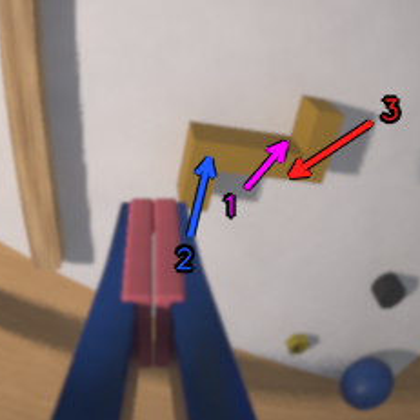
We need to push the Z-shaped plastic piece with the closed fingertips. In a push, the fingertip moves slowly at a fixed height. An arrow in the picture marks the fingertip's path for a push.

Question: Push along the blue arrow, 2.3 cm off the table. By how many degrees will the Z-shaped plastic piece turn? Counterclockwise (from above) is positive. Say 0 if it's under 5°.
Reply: -31
